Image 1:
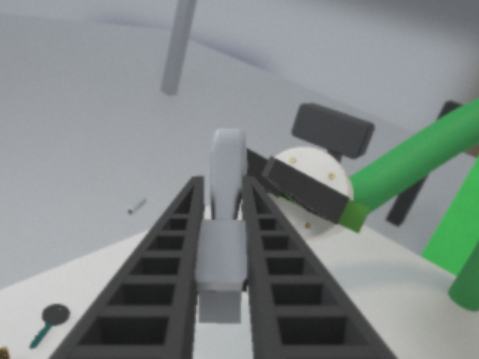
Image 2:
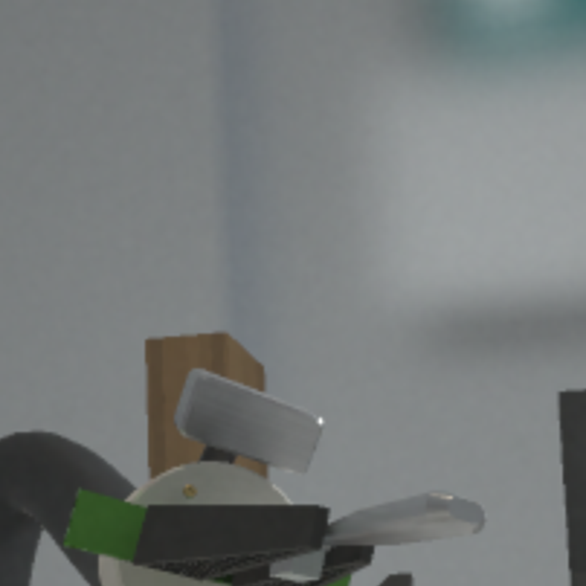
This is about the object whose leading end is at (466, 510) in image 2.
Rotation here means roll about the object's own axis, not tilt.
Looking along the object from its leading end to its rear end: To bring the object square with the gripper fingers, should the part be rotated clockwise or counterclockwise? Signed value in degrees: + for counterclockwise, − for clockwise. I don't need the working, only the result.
-1
